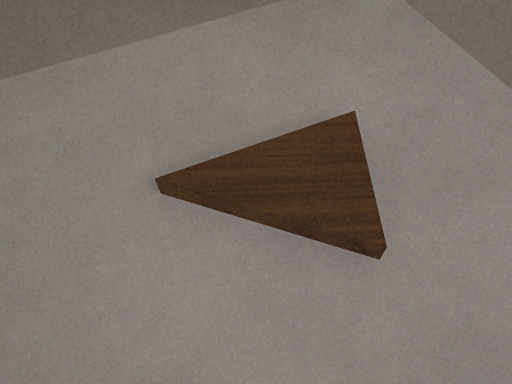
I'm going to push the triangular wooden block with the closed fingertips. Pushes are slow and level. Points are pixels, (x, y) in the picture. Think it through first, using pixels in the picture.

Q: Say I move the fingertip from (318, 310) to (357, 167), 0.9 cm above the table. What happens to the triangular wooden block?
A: Center of mass: (296, 181)
Looking along the push, its line passes 2.6 cm right of the center of mass.
Pushing on the right turns it counterclockwise.
Answer: It slides, and turns counterclockwise by about 45° (seen from above).
